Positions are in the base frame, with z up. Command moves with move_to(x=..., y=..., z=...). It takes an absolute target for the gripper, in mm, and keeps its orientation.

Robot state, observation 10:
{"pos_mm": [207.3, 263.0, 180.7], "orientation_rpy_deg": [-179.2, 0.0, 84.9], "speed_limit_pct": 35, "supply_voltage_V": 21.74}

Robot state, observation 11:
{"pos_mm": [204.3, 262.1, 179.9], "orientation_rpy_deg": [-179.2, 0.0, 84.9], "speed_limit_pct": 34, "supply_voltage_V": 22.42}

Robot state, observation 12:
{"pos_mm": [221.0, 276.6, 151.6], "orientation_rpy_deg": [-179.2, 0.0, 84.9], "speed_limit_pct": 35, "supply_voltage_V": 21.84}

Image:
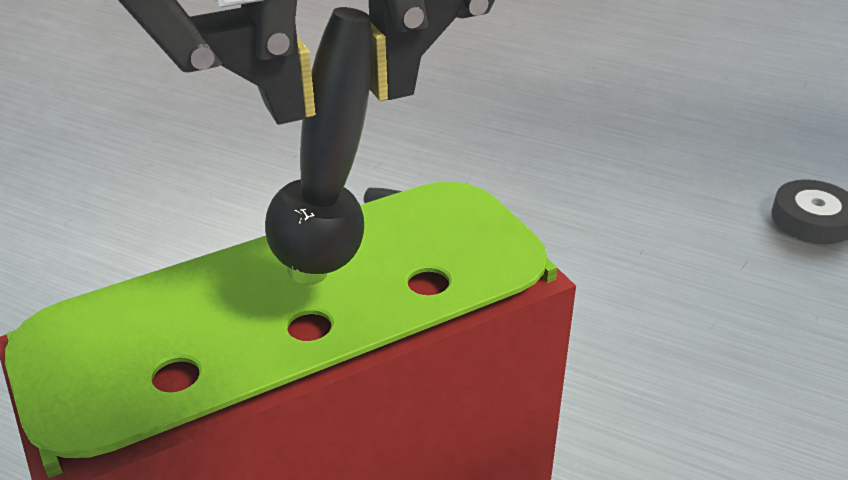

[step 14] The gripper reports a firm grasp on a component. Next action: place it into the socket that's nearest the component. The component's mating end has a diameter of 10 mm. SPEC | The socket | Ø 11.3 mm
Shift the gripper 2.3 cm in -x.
move_to(x=198.0, y=276.6, z=151.6)
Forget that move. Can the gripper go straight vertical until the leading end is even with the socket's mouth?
move_to(x=221.0, y=276.6, z=138.6)
